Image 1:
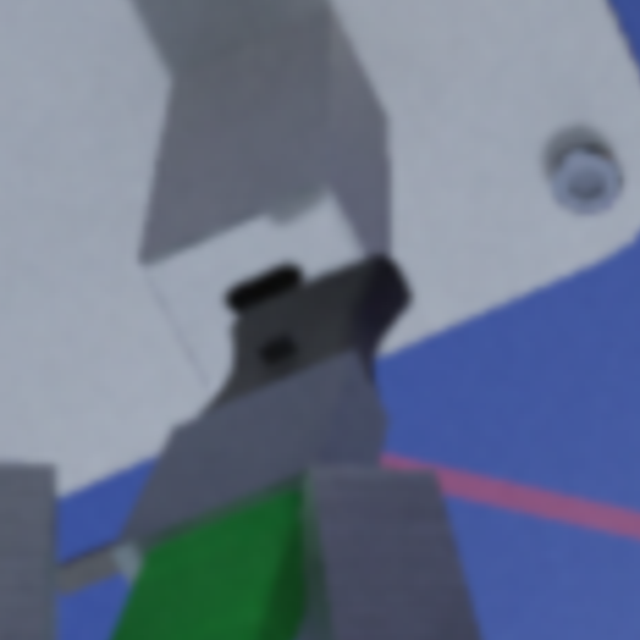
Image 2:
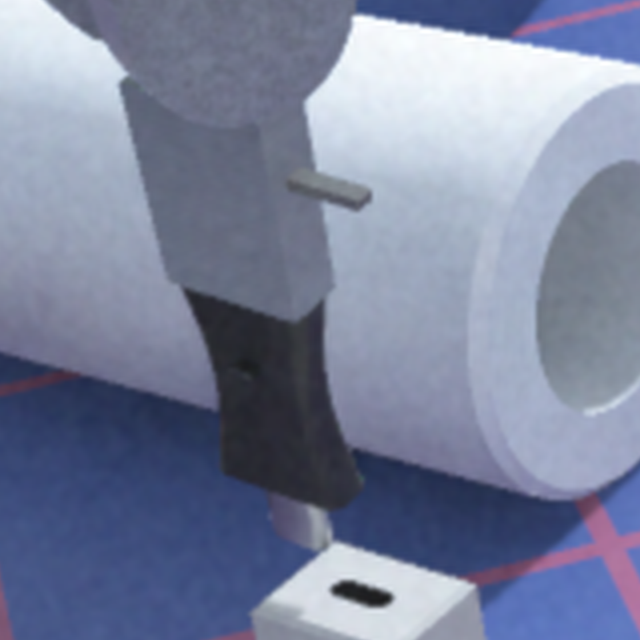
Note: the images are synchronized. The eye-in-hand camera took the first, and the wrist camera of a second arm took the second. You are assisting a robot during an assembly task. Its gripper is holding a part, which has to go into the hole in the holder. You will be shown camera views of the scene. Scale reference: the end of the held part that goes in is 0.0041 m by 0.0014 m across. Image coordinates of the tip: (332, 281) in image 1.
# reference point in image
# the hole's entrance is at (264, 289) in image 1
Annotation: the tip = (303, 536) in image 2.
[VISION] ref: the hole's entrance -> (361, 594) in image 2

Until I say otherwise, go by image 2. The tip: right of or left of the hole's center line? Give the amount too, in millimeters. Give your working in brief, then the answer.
Tip at (303, 536), hole at (361, 594)
Gap along the axis ≈ 2.9 mm
Pushed straight in, it lands at (312, 577)
Its miss has a component of 45.5 px left
Scale that way ≈ 16.82 px/mm
Offset = 45.5 / 16.82 = 2.7 mm
=> 2.7 mm left
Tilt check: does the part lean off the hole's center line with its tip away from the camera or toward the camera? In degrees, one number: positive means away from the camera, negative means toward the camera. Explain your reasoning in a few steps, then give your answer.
If it were straight, the part would be seen about 58° from end-on
It's seen about 51° from end-on
Its tail end leans 58 - 51 = 7° toward the camera, so its tip points away from the camera
=> 7
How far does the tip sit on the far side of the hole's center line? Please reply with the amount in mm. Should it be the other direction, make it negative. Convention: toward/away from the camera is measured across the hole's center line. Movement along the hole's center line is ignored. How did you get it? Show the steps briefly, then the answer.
Image 2: tip at (303, 536), hole at (361, 594)
Image 1: tip at (332, 281), hole at (264, 289)
Let g be the gap along the axis, d the offset away from image 2's camera, and s the offset to the right in image 2
s ≈ -2.7 mm
In image 2 it looks 4.0 mm out along the axis: 0.83 g + 0.55 d = 4.0
In image 1 it looks 3.4 mm across the axis (right is positive): 0.97 d - 0.24 s = 3.4
Solving: g = 2.9 mm, d = 2.8 mm
=> 2.8
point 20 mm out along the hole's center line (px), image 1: (250, 456)
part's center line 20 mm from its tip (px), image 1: (276, 434)
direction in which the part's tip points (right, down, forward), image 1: [0.17, -0.42, 0.89]
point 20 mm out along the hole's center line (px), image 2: (304, 302)
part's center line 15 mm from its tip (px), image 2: (261, 336)
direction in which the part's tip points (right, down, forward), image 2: [0.14, 0.77, 0.62]
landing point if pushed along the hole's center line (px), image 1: (332, 259)
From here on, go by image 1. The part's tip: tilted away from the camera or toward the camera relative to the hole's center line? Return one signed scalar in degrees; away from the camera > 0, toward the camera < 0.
2
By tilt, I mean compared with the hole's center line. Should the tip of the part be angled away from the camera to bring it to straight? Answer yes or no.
no
